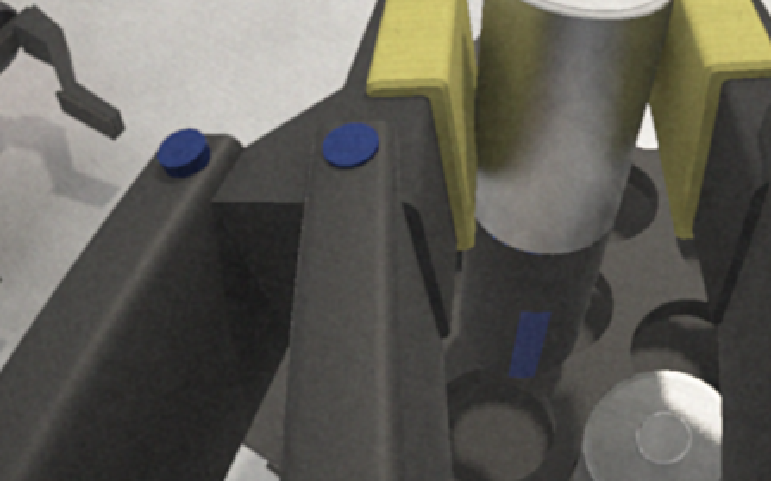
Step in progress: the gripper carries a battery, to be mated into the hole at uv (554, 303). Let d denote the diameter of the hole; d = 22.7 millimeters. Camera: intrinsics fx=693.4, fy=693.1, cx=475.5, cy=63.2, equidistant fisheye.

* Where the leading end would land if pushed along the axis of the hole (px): (519, 345)
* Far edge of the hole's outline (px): (553, 253)
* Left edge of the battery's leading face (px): (458, 322)
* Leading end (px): (518, 326)
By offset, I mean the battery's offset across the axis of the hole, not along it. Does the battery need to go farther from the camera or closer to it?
Farther from the camera, by 8.9 mm.
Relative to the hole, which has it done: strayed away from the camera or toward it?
toward
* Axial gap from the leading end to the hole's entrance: 0.0084 m
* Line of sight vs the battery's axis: 33 deg
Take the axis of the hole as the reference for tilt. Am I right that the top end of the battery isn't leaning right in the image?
No
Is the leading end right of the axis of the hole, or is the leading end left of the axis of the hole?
Left
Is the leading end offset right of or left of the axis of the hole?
Left
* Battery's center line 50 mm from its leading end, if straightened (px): (505, 138)
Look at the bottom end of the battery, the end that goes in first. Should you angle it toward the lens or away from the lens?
away
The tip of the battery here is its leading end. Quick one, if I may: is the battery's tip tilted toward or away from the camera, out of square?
Toward
